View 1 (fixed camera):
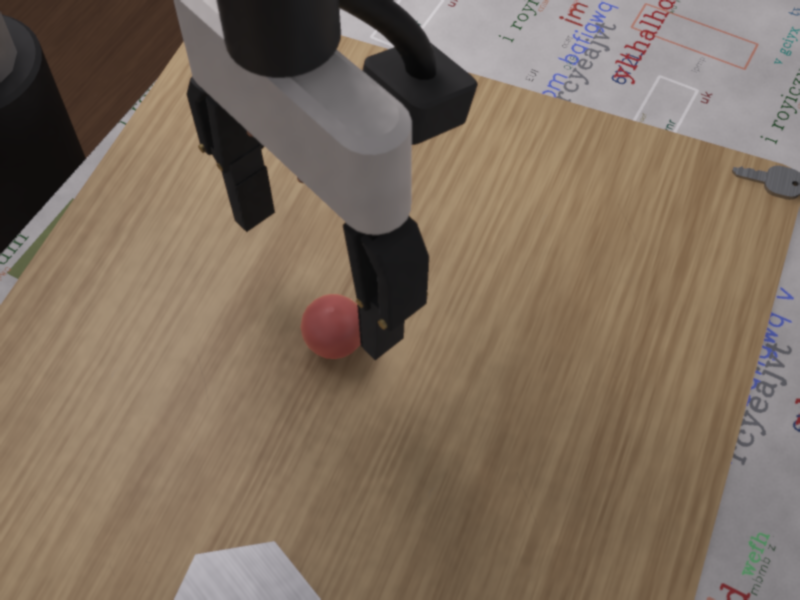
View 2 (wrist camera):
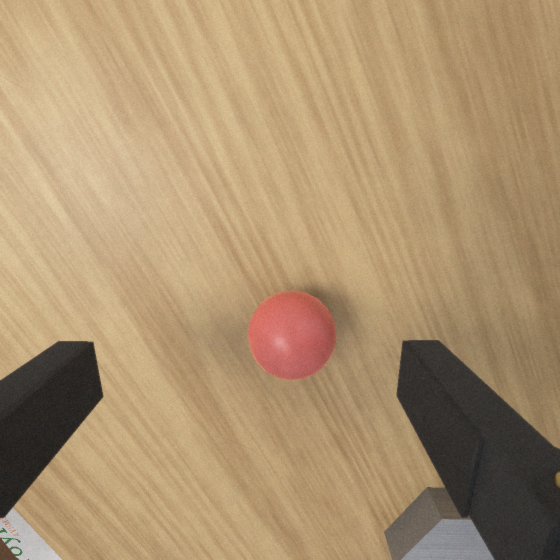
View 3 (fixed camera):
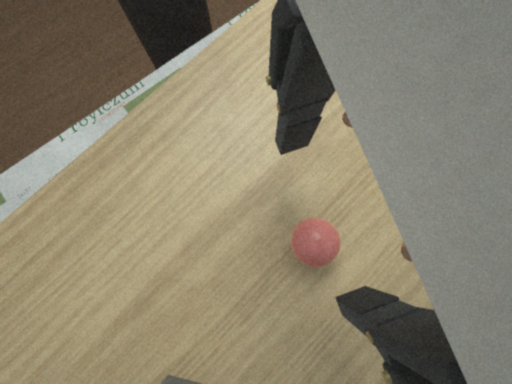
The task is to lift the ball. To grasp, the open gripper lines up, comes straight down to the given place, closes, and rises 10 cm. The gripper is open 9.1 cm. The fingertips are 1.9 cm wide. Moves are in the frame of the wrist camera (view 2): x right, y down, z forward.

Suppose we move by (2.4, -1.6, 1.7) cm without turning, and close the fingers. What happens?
It slips out of the fingers as they lift.
